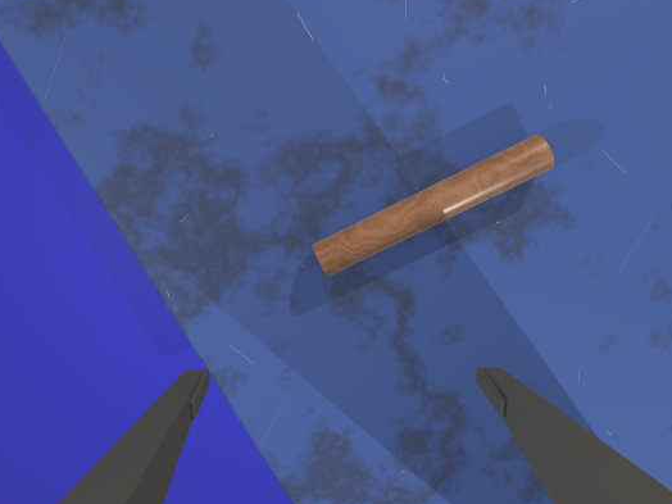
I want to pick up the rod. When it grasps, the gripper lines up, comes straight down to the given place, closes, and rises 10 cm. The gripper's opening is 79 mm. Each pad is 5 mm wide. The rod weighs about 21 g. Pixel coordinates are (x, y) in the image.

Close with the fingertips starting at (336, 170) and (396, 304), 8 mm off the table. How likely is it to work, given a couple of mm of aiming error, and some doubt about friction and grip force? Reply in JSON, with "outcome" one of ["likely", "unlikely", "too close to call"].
{"outcome": "likely"}
